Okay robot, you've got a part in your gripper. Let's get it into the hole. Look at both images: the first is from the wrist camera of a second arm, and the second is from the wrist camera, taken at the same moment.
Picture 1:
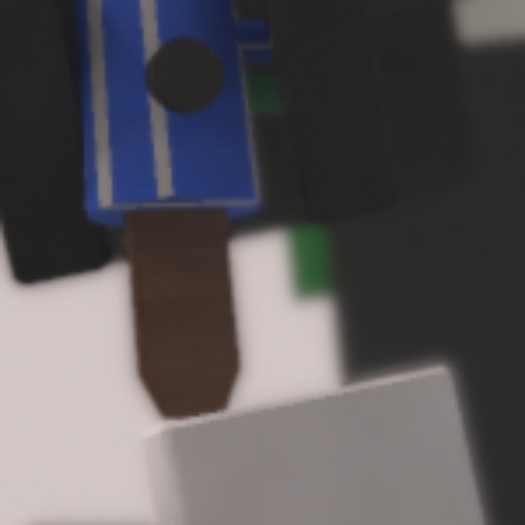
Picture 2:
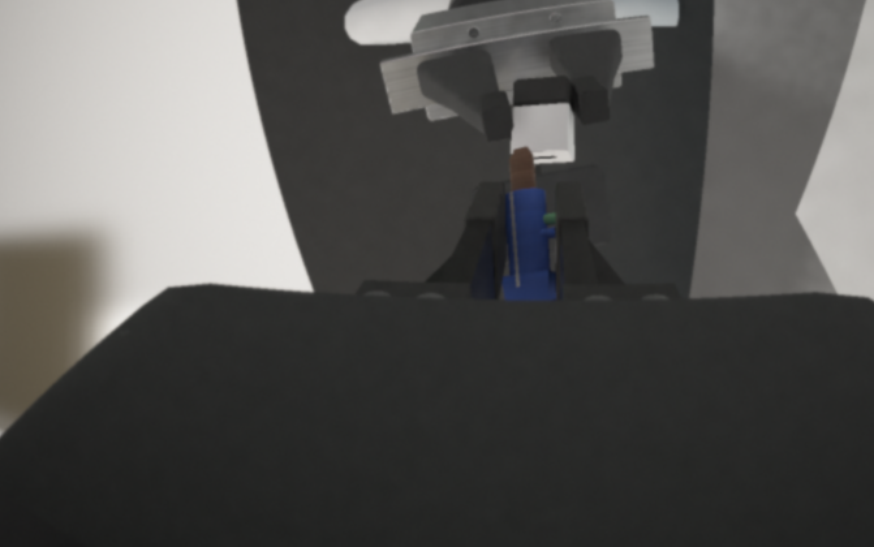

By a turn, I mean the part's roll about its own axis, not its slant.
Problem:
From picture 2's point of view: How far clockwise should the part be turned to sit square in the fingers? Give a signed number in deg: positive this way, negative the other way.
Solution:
22
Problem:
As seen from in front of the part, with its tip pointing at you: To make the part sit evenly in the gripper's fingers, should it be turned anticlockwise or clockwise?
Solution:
anticlockwise
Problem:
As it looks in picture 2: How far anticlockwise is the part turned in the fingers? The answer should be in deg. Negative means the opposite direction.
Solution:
22
